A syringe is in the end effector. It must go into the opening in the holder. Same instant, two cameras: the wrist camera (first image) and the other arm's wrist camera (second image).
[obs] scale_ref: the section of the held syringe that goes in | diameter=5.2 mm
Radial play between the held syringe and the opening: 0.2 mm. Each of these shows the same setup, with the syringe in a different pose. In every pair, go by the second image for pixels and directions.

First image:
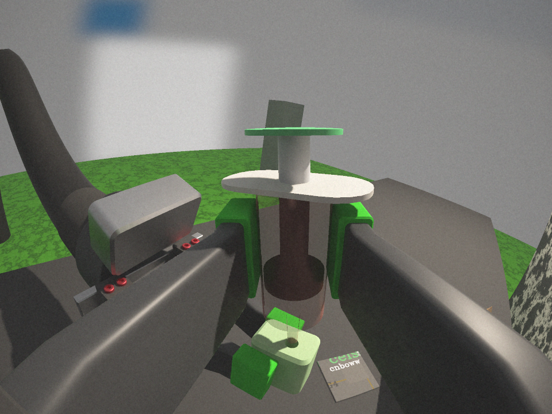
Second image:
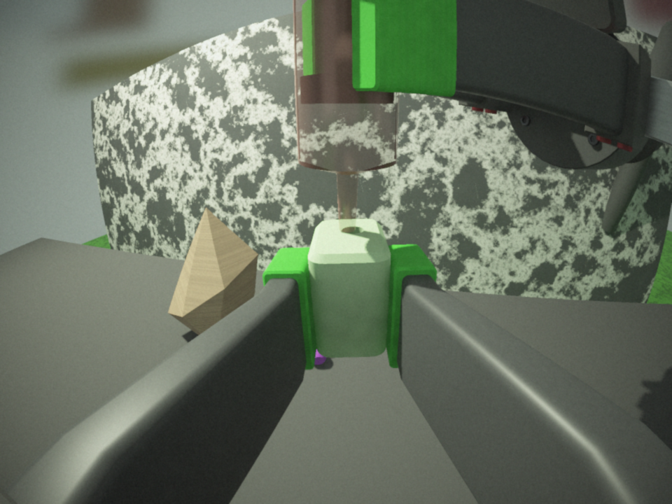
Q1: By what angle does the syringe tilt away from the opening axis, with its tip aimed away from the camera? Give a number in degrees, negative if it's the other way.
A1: 6
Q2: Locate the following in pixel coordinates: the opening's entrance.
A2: [352, 229]

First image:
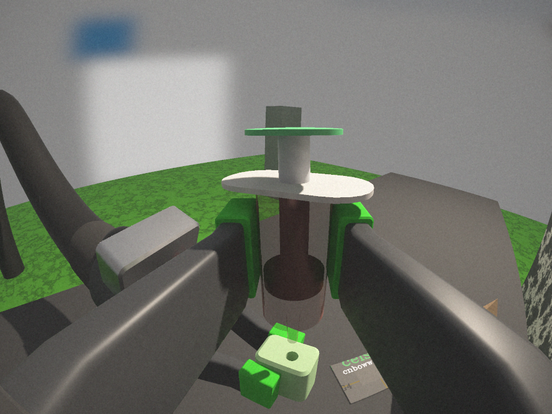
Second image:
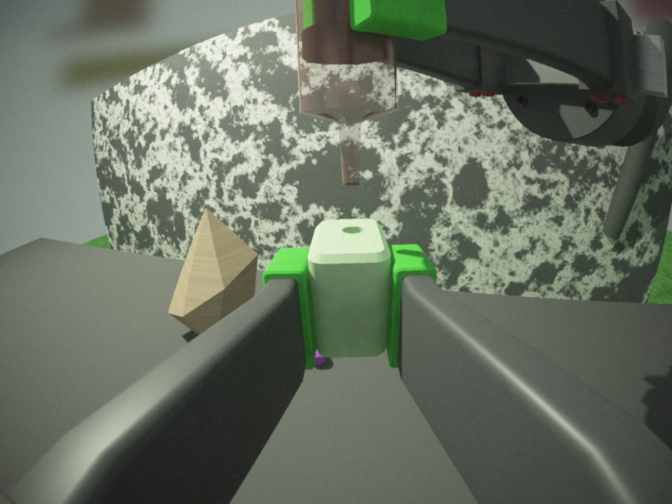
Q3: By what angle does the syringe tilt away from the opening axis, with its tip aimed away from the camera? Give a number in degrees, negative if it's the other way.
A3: 0
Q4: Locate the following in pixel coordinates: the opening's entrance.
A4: [352, 229]

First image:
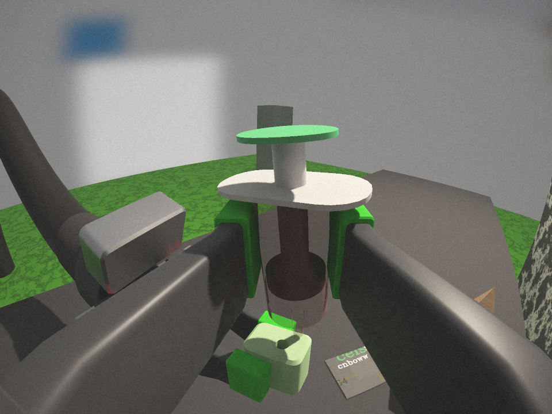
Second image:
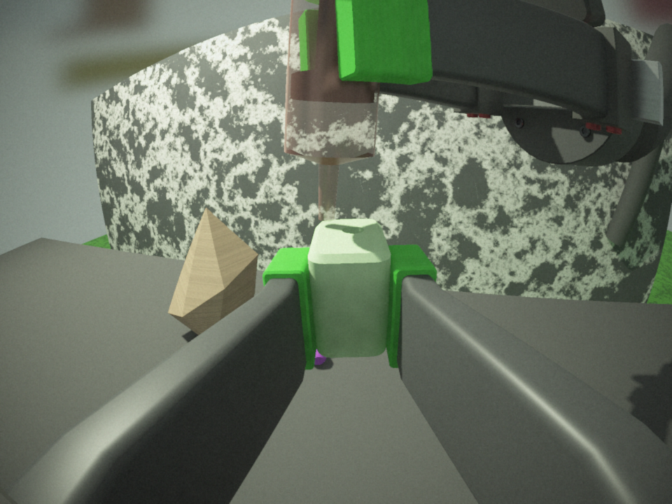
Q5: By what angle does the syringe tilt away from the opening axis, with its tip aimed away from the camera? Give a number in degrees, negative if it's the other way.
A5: 1
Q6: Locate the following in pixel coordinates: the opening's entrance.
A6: [352, 229]

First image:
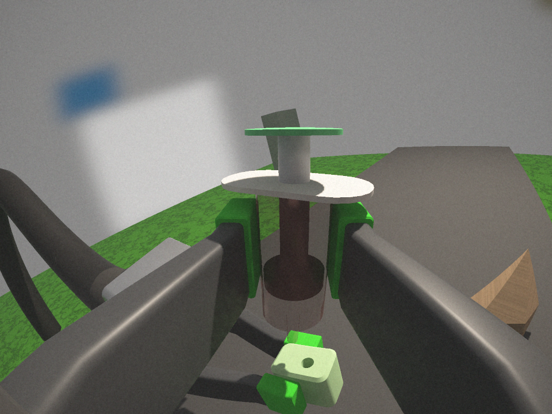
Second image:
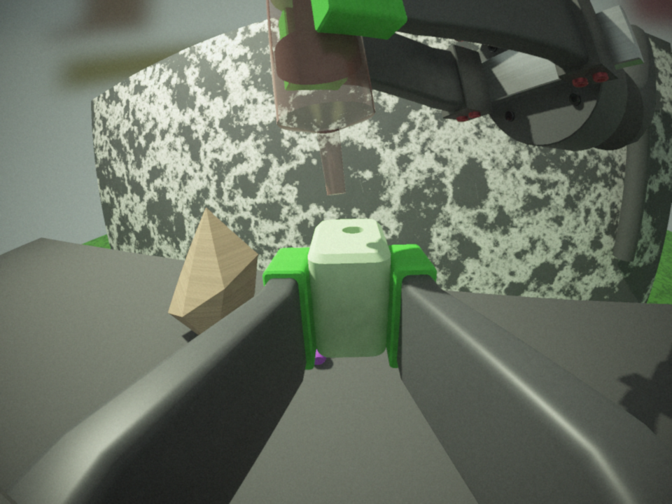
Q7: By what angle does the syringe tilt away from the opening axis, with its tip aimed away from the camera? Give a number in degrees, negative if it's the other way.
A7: -14
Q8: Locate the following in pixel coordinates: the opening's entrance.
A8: [352, 229]
